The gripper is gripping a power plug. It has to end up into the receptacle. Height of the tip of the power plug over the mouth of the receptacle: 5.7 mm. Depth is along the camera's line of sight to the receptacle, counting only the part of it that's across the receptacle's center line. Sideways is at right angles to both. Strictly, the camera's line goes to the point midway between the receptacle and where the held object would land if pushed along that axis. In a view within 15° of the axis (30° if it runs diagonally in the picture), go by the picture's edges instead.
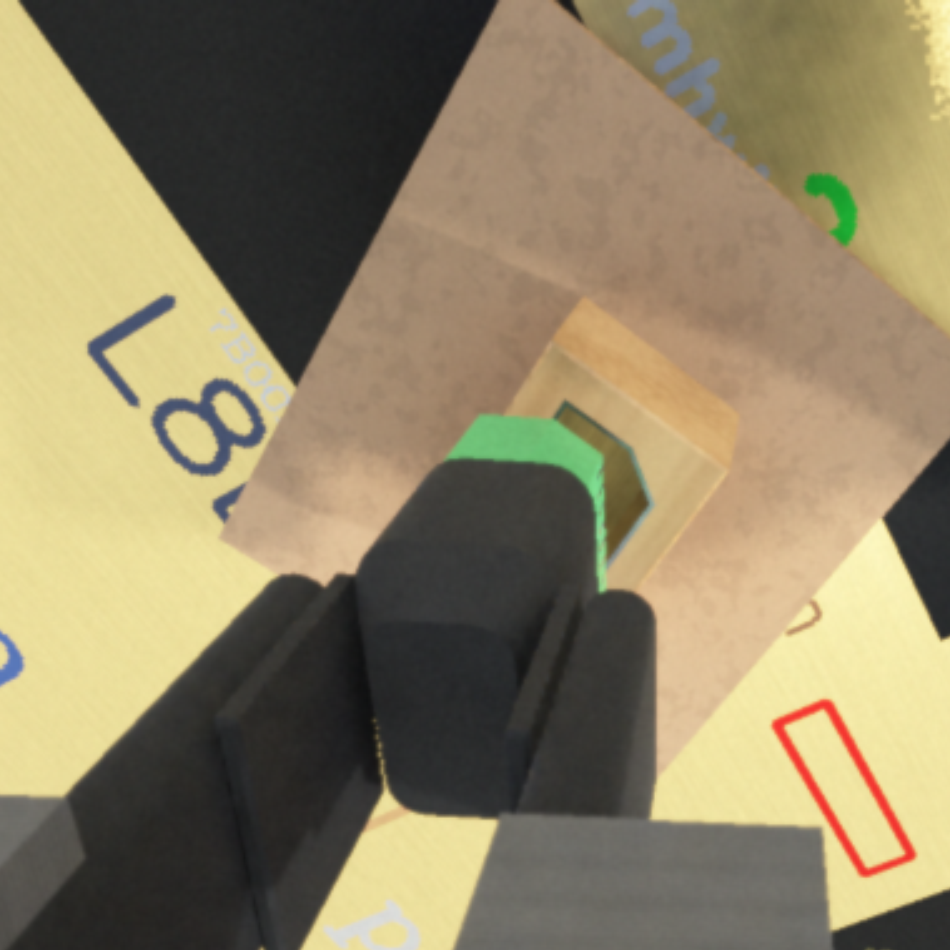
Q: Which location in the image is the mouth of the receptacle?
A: (560, 525)
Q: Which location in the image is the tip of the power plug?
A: (547, 524)
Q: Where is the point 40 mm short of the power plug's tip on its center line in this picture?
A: (449, 722)
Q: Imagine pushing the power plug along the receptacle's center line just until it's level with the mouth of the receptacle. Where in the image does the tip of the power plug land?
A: (557, 504)
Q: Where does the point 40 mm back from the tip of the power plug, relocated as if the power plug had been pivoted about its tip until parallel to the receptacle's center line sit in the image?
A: (448, 722)
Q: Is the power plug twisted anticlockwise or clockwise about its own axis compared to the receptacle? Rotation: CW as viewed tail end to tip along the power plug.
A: Anticlockwise
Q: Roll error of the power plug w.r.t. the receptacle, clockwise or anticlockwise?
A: Anticlockwise
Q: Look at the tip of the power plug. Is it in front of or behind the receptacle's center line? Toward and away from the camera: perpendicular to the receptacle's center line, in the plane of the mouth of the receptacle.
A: In front
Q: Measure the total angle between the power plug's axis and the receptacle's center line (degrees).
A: 0°
